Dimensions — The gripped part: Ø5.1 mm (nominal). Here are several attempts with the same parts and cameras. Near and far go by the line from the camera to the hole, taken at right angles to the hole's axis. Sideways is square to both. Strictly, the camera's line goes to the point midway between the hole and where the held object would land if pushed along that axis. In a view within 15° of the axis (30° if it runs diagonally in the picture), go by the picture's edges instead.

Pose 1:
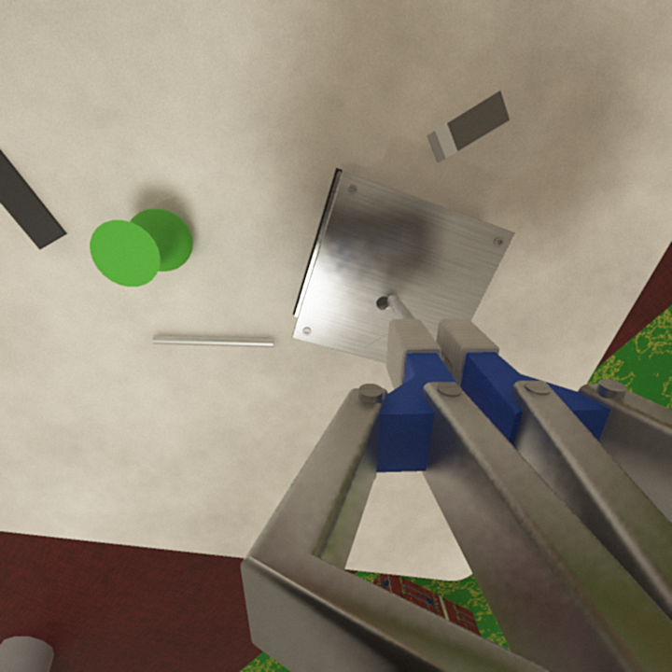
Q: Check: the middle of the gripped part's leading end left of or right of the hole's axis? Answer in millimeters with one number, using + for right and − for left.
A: 4

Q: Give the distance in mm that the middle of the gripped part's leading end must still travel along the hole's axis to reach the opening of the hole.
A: 2 mm

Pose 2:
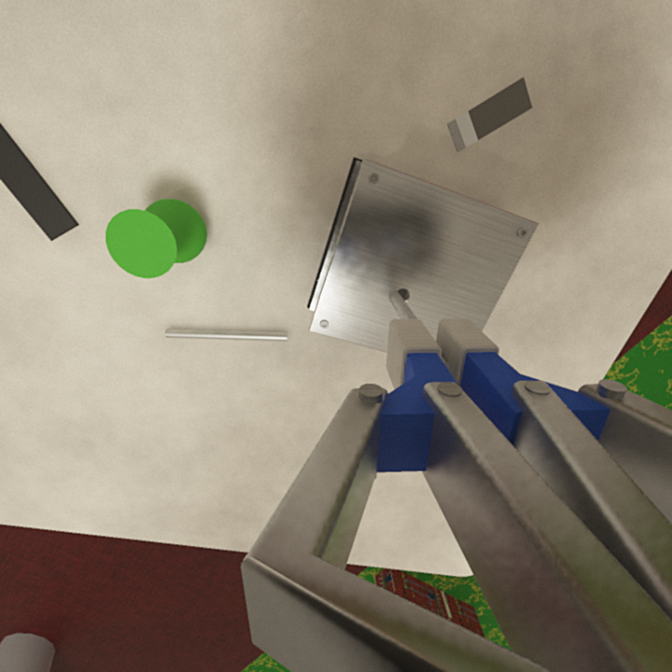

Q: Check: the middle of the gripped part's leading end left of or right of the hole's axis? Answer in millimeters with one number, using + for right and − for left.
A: -4

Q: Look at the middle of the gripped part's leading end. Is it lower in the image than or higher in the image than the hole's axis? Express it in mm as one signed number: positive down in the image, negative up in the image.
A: 0

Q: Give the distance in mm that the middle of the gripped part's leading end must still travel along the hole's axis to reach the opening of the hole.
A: 0 mm

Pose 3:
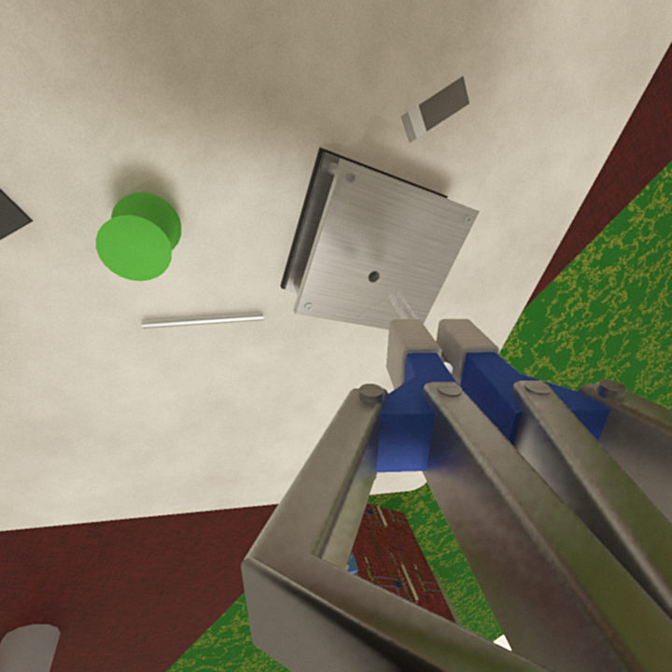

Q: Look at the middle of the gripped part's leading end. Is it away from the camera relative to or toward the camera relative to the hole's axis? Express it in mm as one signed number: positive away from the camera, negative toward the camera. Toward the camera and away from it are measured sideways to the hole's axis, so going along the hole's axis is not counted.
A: -4

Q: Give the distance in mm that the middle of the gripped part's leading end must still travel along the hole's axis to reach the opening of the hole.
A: 29 mm

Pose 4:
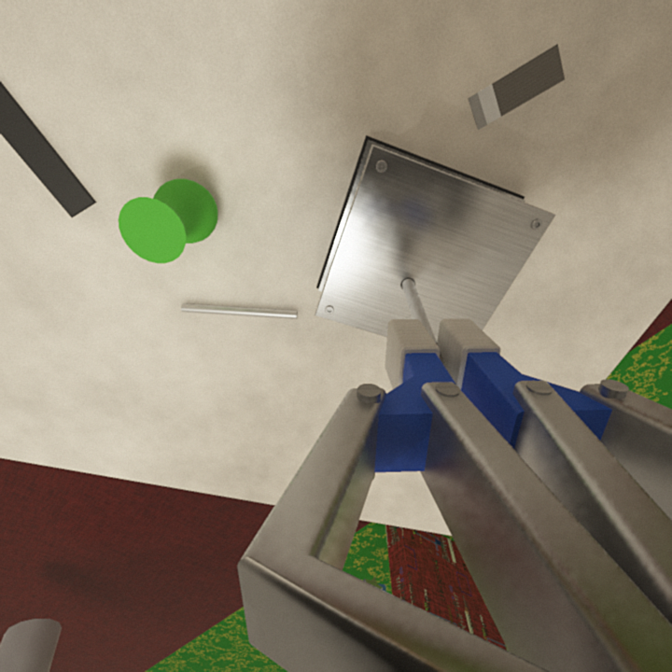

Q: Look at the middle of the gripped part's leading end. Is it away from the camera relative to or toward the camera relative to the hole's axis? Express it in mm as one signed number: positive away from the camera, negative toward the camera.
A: -1

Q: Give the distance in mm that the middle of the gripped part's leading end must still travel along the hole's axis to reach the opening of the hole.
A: 2 mm

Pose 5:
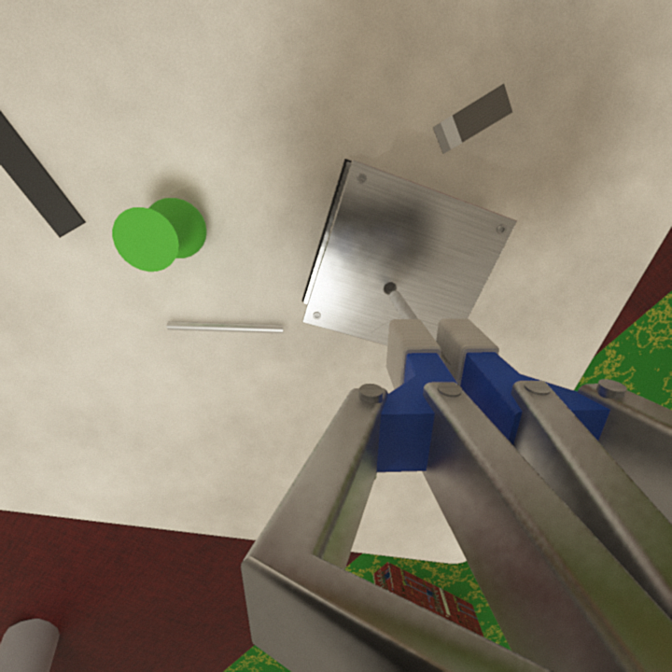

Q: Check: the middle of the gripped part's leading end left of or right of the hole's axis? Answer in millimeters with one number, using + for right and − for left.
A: 0

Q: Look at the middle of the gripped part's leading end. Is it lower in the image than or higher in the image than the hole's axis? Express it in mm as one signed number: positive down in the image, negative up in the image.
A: 0

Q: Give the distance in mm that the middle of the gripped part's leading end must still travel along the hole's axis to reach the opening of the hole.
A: 11 mm
